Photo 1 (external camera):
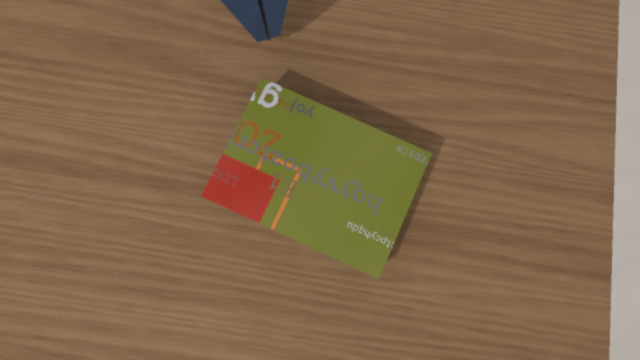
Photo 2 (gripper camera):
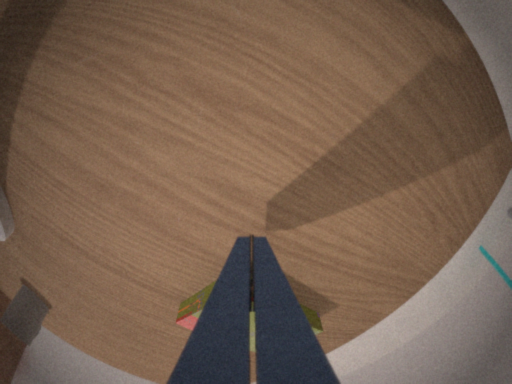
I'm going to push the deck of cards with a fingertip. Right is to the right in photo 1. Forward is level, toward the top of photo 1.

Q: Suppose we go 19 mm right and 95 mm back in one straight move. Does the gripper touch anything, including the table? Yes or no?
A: Yes
